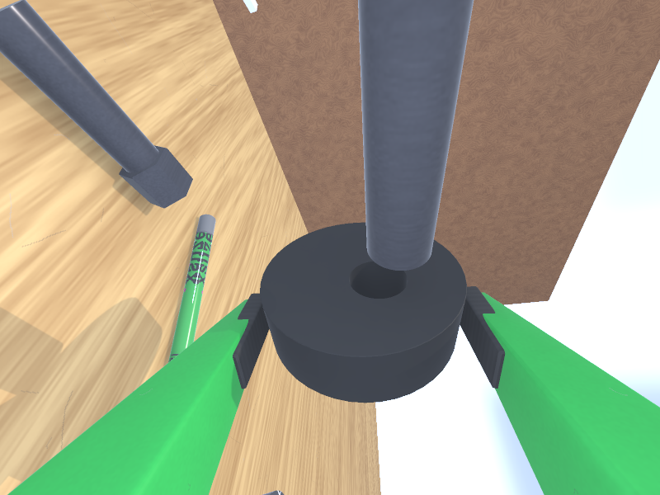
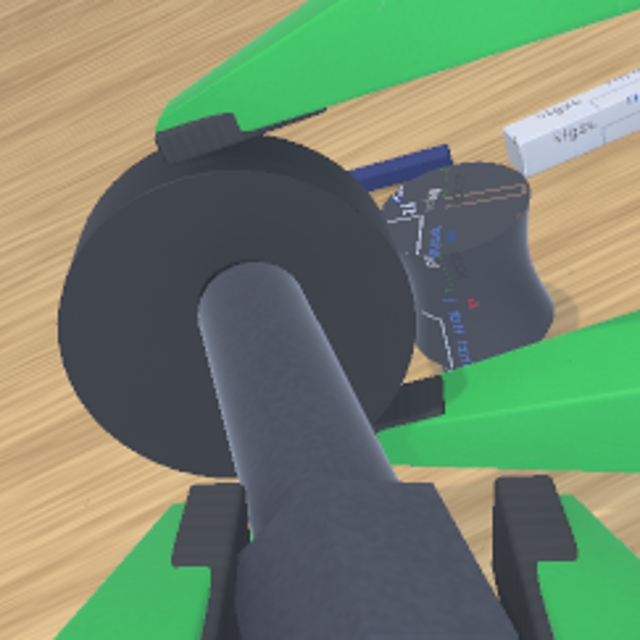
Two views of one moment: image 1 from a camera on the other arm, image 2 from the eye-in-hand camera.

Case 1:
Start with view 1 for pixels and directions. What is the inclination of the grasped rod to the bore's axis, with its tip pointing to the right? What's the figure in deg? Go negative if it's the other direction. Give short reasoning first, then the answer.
Tip at [398, 247]
30 mm back along its center line: [406, 123]
If it were straight, that would be at [404, 116]
The difference has a component of 1.0 px to the right
At about 5.6 px/mm, that's 1.0 / 5.6 = 0.2 mm
Its tail end leans asin(0.2 / 30) = 0° that way
Answer: 0
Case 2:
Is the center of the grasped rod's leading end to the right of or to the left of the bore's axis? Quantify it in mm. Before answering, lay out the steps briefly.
Tip at [398, 247], bore at [377, 278]
Gap along the axis ≈ 11.7 mm
Pushed straight in, it lands at [397, 283]
Its miss has a component of 19.3 px to the right
Scale that way ≈ 3.73 px/mm
Offset = 19.3 / 3.73 = 5.2 mm
Answer: right, 5.2 mm
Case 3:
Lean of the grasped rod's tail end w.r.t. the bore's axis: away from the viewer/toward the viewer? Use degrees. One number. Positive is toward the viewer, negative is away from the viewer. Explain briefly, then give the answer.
If it were straight, the grasped rod would be seen about 56° from end-on
It's seen about 48° from end-on
Its tail end leans 56 - 48 = 8° toward the viewer, so its tip points away from the viewer
Answer: 8
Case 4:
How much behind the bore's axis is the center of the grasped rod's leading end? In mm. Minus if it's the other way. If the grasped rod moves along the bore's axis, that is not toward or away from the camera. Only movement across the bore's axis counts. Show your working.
View 1: tip at [398, 247], bore at [377, 278]
View 2: tip at [252, 312], bore at [248, 306]
Let g be the gap along the axis, d the offset away from view 1's camera, and s the offset to the right in view 1
s ≈ 5.2 mm
In view 1 it looks 7.6 mm out along the axis: 0.77 g + 0.64 d - 0.03 s = 7.6
In view 2 it looks 0.5 mm across the axis (right is positive): -0.97 d - 0.24 s = 0.5
Solving: g = 11.6 mm, d = -1.8 mm
Answer: -1.8
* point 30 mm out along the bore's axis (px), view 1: [377, 173]
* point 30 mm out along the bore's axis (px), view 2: [253, 417]
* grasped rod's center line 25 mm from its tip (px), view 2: [286, 402]
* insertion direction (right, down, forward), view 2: [-0.05, -0.50, 0.86]
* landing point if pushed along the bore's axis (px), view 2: [250, 275]
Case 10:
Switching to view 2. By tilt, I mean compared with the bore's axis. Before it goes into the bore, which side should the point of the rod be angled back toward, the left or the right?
It should be angled back toward the right.
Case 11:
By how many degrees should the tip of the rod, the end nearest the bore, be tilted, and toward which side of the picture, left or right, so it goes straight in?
8° to the right
